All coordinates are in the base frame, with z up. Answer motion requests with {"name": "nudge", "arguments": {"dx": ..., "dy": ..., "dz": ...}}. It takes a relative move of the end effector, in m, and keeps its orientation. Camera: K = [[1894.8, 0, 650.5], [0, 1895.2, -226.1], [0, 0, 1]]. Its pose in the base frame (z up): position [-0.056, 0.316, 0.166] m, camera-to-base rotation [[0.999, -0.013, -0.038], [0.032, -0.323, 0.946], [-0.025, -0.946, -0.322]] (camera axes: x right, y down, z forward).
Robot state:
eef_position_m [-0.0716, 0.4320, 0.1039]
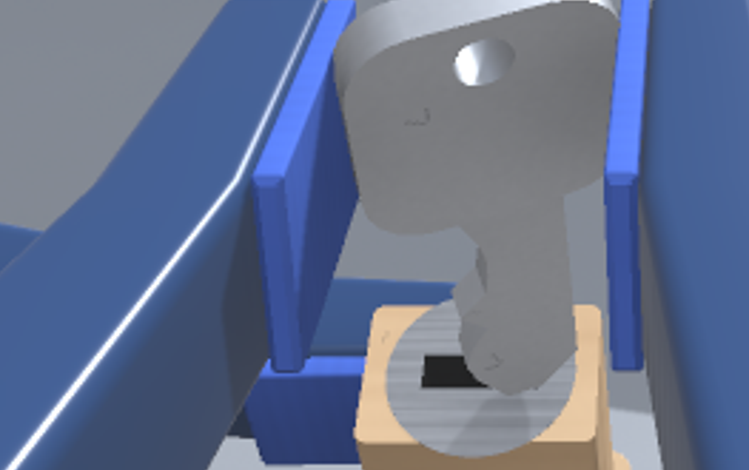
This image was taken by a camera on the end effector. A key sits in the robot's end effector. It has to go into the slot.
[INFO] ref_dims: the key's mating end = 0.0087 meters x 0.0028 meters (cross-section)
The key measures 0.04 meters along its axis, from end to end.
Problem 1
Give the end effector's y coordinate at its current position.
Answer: 0.4320 m
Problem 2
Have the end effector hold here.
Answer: {"name": "nudge", "arguments": {"dx": 0.0000, "dy": 0.0000, "dz": 0.0000}}
